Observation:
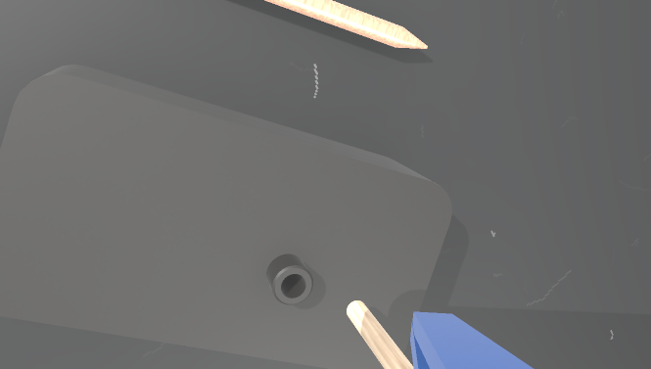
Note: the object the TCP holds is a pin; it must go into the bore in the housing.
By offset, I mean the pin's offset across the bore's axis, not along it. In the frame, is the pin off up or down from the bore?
down

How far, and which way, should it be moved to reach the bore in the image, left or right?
12.0 mm left

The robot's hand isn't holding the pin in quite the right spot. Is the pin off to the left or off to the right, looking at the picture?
It's off to the right.

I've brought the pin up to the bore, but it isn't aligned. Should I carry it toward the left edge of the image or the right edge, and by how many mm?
The left edge, 12.0 mm
